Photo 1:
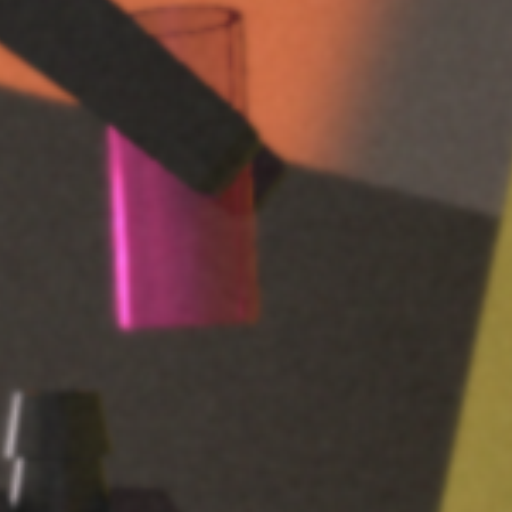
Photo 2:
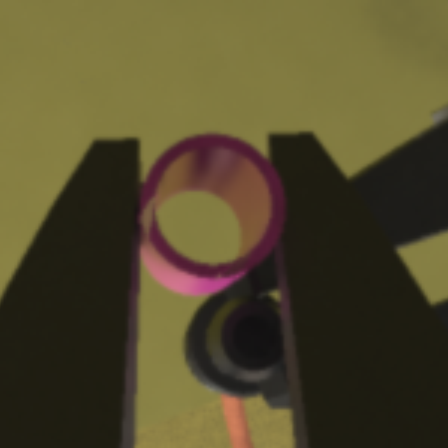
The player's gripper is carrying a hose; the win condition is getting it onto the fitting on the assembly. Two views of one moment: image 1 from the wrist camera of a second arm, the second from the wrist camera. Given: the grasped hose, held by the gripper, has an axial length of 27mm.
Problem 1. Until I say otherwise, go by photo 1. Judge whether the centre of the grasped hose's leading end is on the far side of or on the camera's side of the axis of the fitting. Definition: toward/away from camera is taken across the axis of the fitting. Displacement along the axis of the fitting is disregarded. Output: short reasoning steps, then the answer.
Leading end at (188, 325), fitting at (57, 391)
Gap along the axis ≈ 5.5 mm
Pushed straight on, it lands at (190, 386)
Its miss has a component of 1.2 px away from the camera
Scale that way ≈ 0.35 px/mm
Offset = 1.2 / 0.35 = 3.4 mm
Answer: Far side
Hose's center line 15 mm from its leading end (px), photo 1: (180, 156)
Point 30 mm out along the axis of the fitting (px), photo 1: (47, 48)
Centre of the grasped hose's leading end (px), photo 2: (195, 236)
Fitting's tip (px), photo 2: (253, 336)
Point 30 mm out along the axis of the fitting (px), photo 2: (278, 327)
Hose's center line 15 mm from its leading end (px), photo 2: (204, 220)
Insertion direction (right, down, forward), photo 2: [0.00, 0.29, 0.96]
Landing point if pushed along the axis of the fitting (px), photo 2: (194, 241)
